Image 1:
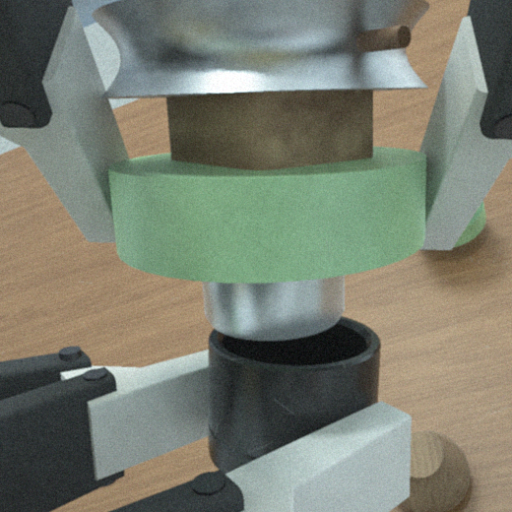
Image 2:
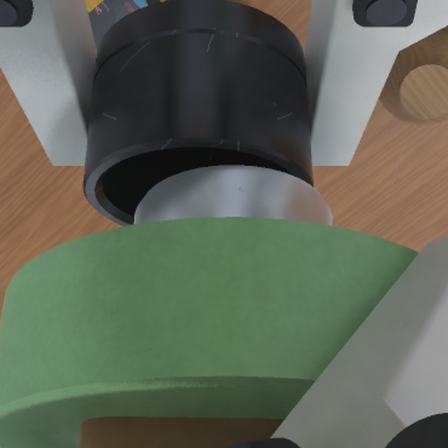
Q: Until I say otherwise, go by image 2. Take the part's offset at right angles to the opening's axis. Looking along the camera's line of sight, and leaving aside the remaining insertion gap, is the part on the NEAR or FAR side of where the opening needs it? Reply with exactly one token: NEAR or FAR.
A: NEAR
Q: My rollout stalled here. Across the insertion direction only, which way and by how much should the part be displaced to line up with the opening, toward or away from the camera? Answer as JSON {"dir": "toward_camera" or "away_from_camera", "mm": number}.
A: {"dir": "away_from_camera", "mm": 1.1}
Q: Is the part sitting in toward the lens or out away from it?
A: in
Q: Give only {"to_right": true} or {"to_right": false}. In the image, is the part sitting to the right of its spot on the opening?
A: {"to_right": true}
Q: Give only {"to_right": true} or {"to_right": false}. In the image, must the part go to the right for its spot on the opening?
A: {"to_right": false}
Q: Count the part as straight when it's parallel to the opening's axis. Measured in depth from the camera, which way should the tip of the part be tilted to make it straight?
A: Toward the camera
